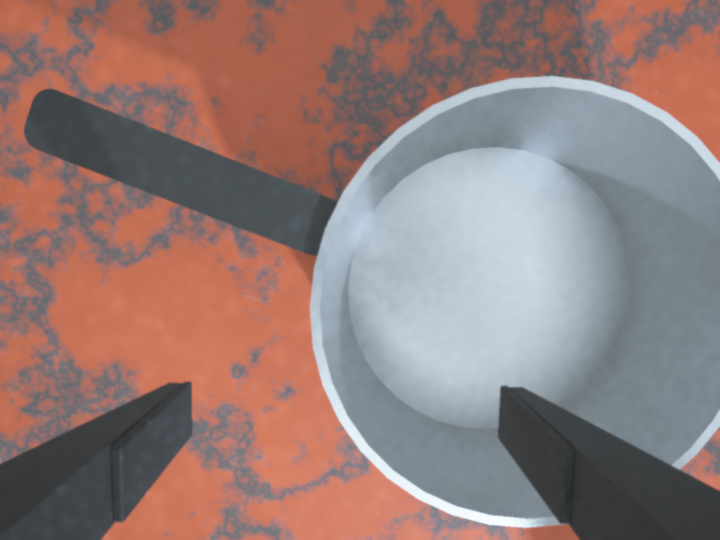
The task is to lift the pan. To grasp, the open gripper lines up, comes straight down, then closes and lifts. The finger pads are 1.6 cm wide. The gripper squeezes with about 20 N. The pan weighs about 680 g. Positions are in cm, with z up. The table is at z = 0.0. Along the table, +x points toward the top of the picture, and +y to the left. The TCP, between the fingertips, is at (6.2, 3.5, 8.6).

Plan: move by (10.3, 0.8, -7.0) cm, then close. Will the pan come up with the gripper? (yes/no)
no

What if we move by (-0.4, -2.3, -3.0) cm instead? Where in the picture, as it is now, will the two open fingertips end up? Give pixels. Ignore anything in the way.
(285, 384) and (530, 387)

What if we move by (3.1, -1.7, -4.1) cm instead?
(273, 286) and (507, 291)

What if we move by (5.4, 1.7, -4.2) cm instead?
(183, 226) and (420, 231)

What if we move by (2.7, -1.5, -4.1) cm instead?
(268, 296) and (501, 300)
